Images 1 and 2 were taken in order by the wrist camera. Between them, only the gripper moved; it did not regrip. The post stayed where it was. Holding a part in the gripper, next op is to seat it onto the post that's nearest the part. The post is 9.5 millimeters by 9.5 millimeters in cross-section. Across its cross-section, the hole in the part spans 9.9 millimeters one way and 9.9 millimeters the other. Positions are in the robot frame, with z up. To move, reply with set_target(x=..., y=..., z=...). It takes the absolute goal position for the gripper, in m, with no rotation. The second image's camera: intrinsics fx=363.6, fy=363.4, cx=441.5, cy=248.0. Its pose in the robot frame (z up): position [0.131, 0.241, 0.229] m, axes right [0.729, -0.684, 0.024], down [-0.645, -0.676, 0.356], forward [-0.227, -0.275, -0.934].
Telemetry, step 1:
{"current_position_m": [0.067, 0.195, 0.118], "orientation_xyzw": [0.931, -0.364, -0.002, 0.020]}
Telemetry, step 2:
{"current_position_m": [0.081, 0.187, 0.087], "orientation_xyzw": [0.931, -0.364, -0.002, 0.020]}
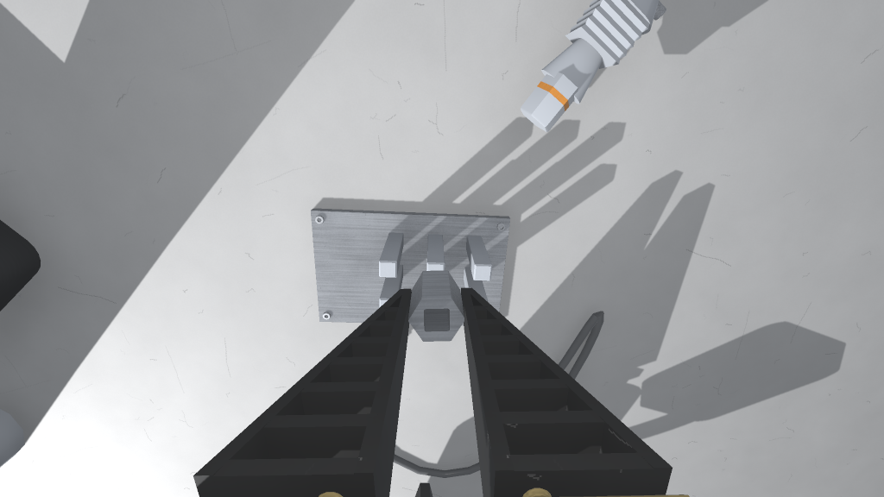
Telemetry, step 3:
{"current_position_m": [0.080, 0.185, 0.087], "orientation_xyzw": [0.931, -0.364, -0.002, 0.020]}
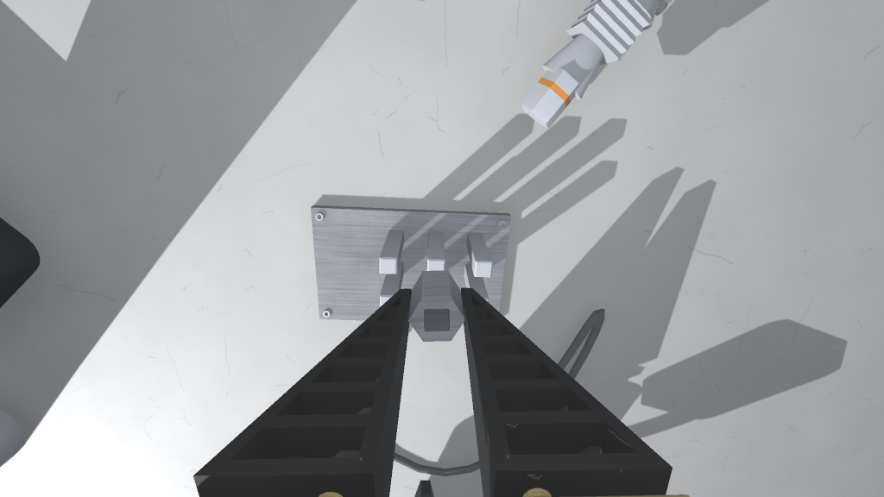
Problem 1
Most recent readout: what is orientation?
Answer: [0.931, -0.364, -0.002, 0.020]

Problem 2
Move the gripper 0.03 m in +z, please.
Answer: set_target(x=0.080, y=0.185, z=0.117)
